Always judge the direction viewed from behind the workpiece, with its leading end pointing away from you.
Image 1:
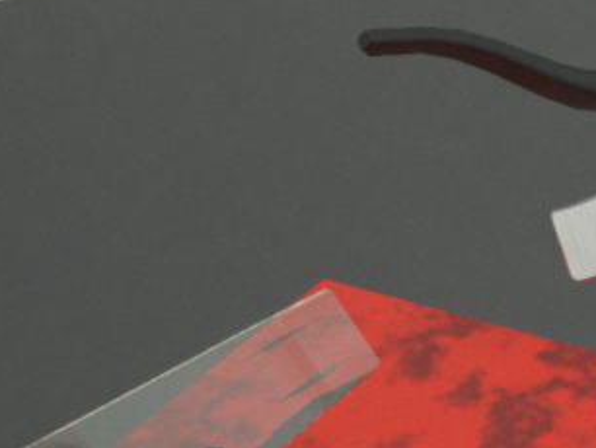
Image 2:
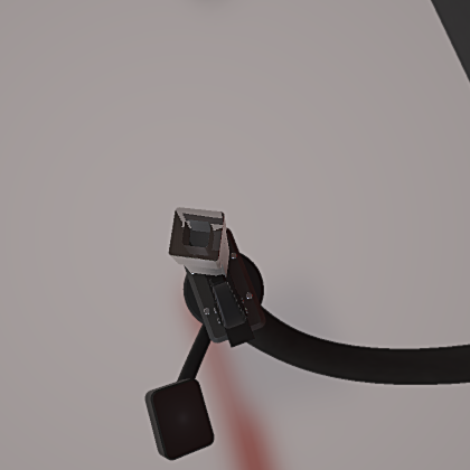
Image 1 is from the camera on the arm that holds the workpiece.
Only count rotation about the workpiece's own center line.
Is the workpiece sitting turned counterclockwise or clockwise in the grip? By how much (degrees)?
27.8° counterclockwise

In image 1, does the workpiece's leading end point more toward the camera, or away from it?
Away
